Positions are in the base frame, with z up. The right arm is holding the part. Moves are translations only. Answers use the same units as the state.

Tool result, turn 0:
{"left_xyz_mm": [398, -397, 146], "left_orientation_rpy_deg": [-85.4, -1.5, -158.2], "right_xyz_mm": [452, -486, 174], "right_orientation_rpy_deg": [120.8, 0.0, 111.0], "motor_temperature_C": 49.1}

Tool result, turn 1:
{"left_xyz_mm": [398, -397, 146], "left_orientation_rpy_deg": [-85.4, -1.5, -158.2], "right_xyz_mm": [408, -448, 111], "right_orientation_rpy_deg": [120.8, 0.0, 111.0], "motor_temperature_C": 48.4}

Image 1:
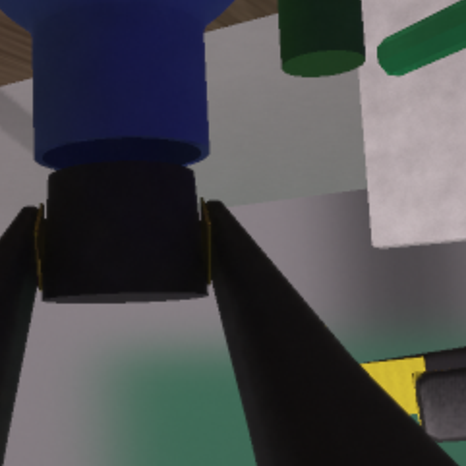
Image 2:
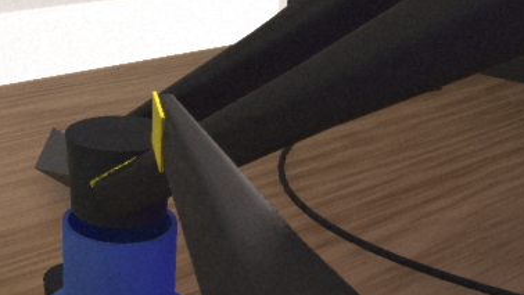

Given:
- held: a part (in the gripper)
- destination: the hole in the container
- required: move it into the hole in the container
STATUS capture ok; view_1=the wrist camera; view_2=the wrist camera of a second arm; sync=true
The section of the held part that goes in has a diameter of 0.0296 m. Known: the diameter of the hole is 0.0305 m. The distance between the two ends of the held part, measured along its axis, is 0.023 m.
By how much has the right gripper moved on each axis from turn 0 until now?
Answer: [-44, 38, -63]
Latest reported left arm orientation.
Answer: [-85.4, -1.5, -158.2]
